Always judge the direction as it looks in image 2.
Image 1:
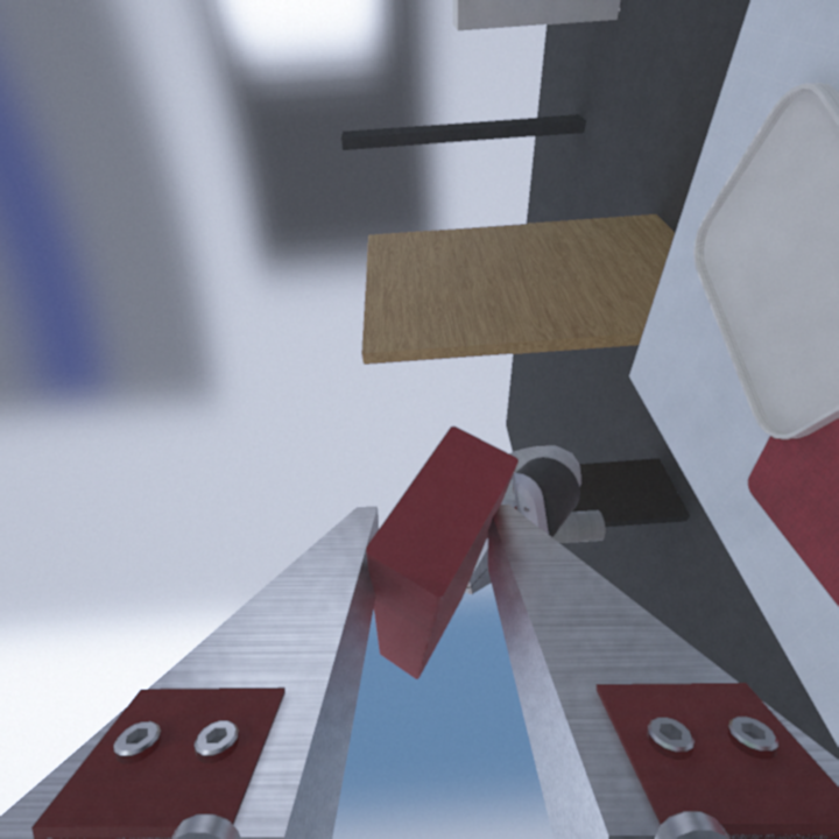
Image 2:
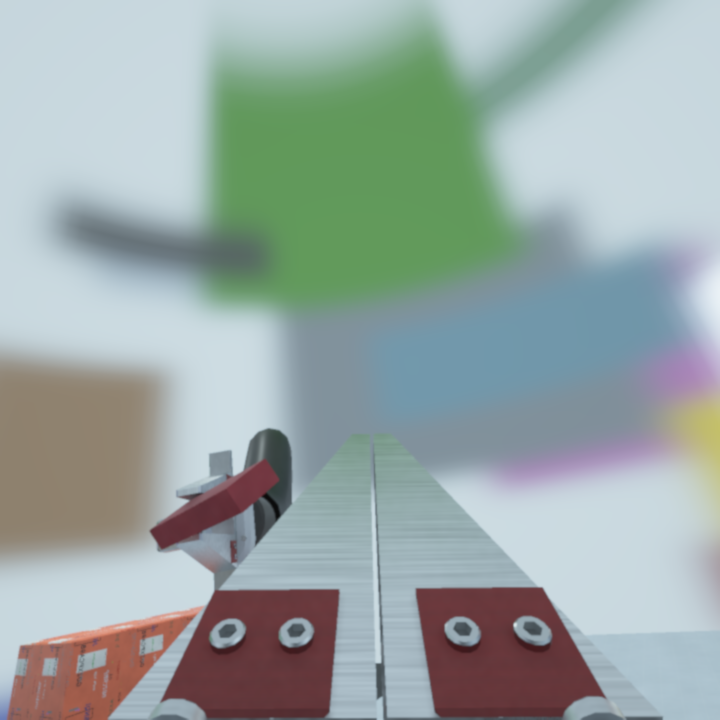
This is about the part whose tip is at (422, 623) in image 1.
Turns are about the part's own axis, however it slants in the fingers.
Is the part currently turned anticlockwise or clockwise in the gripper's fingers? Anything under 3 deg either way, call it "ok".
anticlockwise
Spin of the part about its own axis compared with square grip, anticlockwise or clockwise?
anticlockwise
